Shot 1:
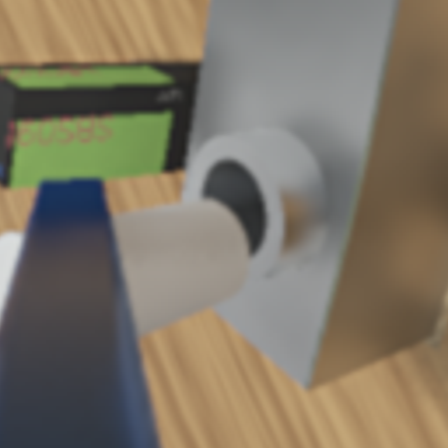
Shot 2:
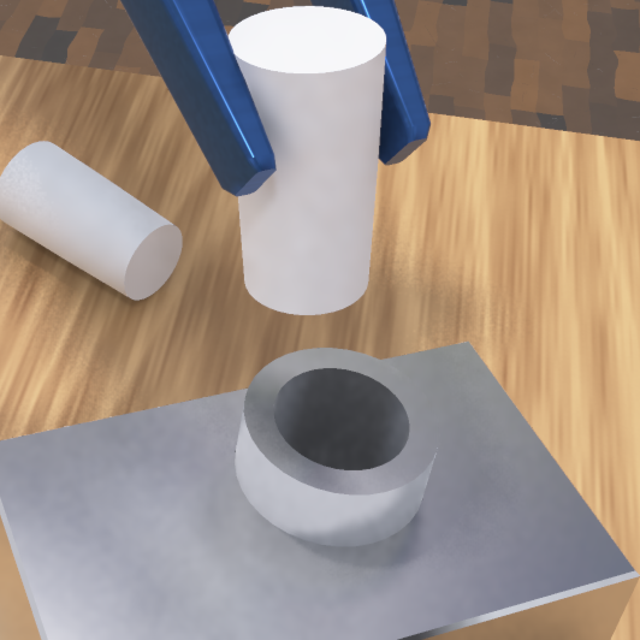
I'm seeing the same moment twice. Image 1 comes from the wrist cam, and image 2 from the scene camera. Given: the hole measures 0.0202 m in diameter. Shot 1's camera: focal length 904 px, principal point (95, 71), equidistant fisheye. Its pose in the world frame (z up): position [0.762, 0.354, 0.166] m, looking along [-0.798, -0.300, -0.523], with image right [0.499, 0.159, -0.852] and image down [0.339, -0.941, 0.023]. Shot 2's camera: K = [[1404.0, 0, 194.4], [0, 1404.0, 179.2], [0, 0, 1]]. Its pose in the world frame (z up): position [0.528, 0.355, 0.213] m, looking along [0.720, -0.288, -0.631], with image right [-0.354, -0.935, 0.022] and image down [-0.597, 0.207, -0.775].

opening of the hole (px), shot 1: (233, 209)
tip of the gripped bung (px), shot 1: (208, 250)
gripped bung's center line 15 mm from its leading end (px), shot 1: (144, 270)
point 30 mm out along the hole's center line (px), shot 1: (98, 240)
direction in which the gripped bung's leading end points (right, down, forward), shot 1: [0.76, -0.07, 0.65]
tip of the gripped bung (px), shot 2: (306, 278)
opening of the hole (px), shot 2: (341, 417)
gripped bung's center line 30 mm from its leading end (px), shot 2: (306, 96)
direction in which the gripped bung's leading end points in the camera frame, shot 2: [0.04, 0.86, 0.51]
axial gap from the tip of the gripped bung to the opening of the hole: 16.2 mm
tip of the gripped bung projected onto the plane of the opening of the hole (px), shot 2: (290, 357)
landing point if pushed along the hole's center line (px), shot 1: (280, 231)
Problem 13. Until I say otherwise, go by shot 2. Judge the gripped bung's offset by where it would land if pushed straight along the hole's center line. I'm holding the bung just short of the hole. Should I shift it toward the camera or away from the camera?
I should shift it toward the camera.
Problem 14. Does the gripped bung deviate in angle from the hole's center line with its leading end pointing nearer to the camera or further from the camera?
nearer
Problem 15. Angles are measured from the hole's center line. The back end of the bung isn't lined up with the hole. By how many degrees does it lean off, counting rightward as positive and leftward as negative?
-9°
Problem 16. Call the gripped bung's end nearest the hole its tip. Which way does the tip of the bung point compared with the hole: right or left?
Right
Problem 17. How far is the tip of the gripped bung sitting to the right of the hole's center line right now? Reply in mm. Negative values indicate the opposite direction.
-9.3
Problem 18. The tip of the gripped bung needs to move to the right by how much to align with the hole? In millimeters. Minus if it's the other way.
+9.3
